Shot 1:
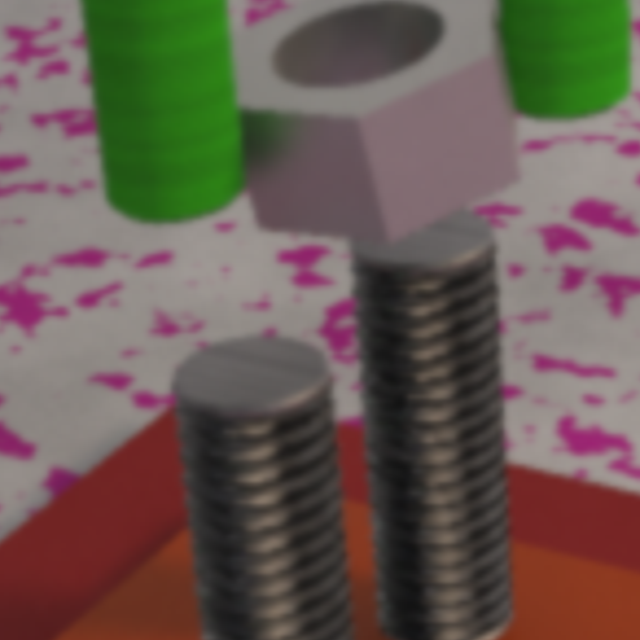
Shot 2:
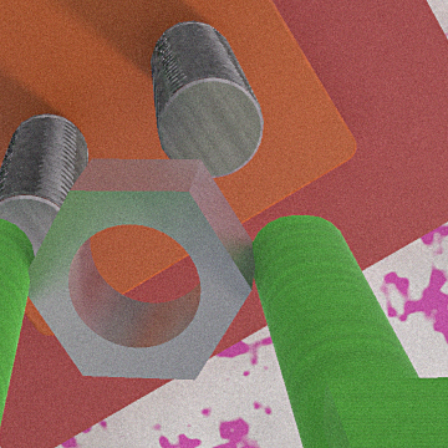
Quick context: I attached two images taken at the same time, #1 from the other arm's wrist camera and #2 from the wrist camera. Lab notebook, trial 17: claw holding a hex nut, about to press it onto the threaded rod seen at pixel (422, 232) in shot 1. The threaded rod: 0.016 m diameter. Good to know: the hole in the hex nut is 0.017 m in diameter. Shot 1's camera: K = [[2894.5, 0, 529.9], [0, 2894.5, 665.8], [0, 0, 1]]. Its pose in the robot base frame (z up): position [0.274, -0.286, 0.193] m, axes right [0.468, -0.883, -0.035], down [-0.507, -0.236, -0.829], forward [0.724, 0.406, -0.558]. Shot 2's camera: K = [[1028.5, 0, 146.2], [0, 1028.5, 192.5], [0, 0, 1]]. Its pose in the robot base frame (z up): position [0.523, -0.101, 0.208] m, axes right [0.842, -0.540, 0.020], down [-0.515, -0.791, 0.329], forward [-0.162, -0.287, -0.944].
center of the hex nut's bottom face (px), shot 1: (389, 168)
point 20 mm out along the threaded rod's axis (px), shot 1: (410, 51)
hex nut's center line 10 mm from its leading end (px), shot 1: (366, 77)
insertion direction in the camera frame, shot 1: [0.04, 0.83, 0.56]
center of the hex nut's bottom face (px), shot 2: (150, 247)
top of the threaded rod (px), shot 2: (211, 129)
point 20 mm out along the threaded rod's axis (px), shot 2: (223, 171)
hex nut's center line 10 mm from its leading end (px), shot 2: (138, 275)
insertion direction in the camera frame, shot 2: [-0.02, -0.33, 0.94]
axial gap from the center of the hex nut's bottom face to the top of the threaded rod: 14.4 mm
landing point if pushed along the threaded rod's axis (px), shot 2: (148, 211)
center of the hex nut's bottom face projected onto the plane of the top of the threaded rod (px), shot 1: (398, 301)

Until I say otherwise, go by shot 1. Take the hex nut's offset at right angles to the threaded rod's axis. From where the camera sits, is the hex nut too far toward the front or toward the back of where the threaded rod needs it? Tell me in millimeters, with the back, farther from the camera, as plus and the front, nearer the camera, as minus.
-15.6 mm

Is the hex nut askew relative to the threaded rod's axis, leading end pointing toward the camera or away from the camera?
away

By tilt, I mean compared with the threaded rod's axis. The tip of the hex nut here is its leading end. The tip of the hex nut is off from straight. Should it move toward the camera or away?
toward

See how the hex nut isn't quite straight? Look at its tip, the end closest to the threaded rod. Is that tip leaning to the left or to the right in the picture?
Right

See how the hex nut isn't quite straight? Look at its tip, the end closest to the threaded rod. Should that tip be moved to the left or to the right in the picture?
Left

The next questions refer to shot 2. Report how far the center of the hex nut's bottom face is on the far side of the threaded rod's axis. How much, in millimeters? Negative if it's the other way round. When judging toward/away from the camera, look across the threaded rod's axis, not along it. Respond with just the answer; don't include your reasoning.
+11.1

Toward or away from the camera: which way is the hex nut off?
Away from the camera

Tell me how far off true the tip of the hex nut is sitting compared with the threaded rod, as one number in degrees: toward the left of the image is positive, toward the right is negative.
-10°

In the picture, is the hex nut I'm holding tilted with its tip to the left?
No
